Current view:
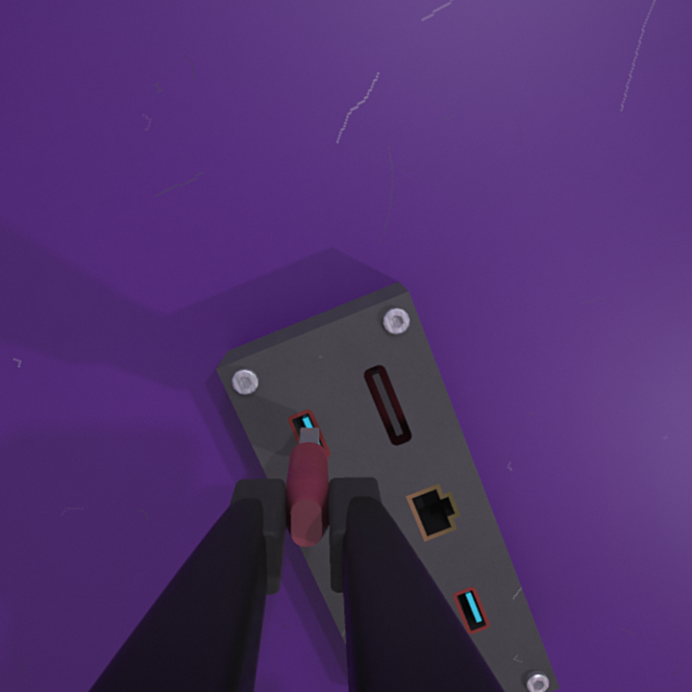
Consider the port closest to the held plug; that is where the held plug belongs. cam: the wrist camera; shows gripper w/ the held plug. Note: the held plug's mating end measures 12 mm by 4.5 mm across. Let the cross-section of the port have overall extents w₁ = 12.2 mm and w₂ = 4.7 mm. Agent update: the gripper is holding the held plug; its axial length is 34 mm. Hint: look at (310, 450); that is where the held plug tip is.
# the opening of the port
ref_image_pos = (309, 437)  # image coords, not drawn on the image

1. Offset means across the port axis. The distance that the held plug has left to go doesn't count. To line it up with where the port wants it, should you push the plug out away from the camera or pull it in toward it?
Pull in
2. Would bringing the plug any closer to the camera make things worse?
No
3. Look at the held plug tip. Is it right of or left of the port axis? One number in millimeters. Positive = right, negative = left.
0
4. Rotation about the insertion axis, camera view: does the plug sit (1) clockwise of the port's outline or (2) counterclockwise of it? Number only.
1
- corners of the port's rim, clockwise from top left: (291, 419), (308, 412), (327, 454), (310, 461)
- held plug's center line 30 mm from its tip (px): (307, 511)
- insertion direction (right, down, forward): [-0.04, -0.23, 0.97]
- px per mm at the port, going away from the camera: 3.7
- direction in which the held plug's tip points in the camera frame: [-0.04, -0.25, 0.97]
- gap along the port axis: 5 mm
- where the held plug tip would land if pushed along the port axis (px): (310, 442)
